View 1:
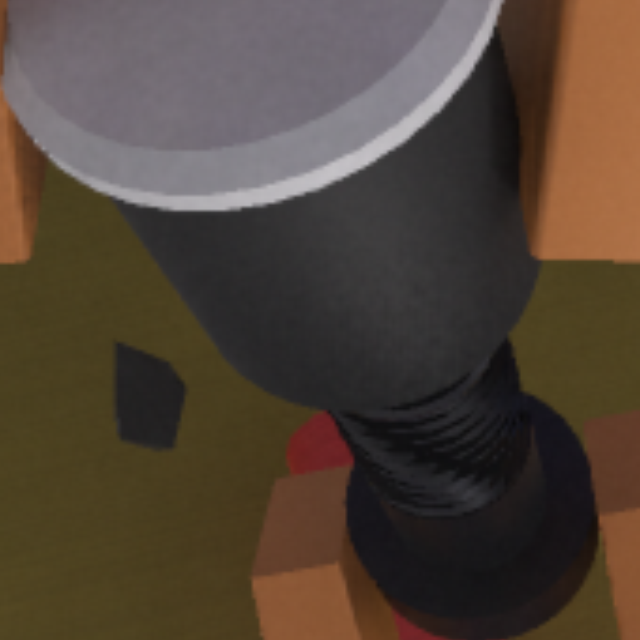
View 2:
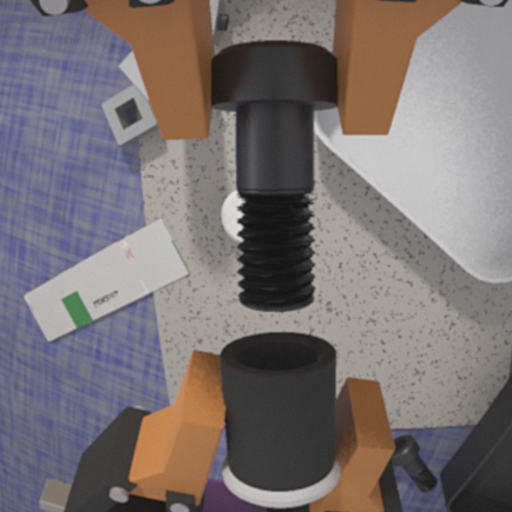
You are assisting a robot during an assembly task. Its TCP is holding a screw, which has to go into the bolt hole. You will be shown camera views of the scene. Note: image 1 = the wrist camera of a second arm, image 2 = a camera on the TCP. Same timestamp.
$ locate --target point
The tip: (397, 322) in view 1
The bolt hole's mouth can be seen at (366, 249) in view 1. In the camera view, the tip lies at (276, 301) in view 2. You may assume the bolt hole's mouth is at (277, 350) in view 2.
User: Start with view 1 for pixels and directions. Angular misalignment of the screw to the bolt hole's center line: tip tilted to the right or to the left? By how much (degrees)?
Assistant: right, 0.7°
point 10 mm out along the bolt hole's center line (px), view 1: (394, 312)
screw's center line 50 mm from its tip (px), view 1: (482, 532)
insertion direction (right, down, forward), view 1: [-0.25, -0.31, -0.92]
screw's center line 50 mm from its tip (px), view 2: (274, 53)
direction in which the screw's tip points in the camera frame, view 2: [0.01, 0.99, 0.11]
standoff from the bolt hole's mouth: 11 mm
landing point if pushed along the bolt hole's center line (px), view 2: (278, 351)
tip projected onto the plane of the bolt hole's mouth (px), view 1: (366, 253)
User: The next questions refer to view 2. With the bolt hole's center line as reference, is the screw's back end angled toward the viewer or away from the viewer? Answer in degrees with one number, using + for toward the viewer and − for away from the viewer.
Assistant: 0.2
